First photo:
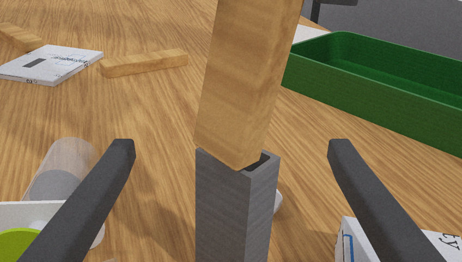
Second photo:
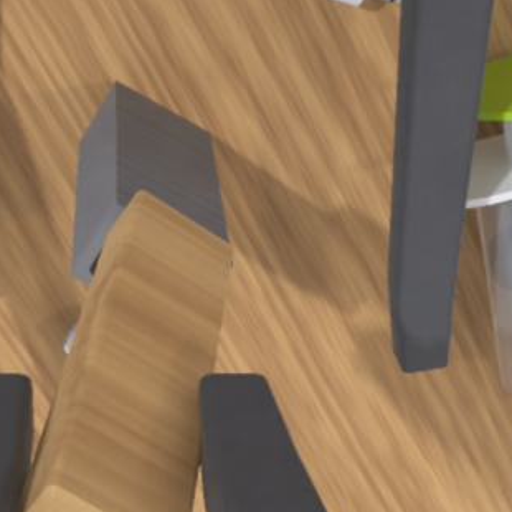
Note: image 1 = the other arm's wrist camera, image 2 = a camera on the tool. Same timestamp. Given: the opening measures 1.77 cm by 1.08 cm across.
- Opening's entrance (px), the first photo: x=237, y=153
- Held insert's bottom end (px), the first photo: x=224, y=153
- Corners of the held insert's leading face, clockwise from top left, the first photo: x=195, y=145, x=215, y=137, x=254, y=162, x=235, y=171
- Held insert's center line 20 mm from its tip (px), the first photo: x=239, y=88
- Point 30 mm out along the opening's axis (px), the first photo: x=243, y=57
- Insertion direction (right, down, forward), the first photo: [-0.05, 0.86, 0.51]
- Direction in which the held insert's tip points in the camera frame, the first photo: [-0.20, 0.86, 0.47]
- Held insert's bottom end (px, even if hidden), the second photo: x=170, y=239
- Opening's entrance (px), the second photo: x=151, y=270
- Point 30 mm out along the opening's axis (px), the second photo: x=156, y=367
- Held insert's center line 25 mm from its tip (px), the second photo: x=149, y=325
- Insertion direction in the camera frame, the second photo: [0.00, -0.51, 0.86]
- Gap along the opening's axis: 4.1 mm
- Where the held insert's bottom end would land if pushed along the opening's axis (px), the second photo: x=169, y=228
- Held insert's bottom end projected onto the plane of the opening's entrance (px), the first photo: x=224, y=165
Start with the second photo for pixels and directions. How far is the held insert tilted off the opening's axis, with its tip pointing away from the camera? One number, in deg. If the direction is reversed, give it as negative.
-2
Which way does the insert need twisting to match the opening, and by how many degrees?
Counterclockwise, 2°
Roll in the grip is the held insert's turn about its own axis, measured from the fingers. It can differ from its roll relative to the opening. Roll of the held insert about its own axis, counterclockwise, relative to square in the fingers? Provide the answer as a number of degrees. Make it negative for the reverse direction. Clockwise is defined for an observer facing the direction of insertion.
-31
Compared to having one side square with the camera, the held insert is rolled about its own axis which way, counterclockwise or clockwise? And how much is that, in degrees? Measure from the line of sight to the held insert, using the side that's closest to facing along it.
21 deg clockwise
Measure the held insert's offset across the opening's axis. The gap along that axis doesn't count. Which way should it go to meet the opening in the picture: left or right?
Left
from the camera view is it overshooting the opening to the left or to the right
to the right
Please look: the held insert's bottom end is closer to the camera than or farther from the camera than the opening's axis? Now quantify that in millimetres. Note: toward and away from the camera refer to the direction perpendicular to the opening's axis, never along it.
7.1 mm closer
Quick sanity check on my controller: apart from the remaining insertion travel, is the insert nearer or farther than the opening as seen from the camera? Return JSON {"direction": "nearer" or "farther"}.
{"direction": "nearer"}
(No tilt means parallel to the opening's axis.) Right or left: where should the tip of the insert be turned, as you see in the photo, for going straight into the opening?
left
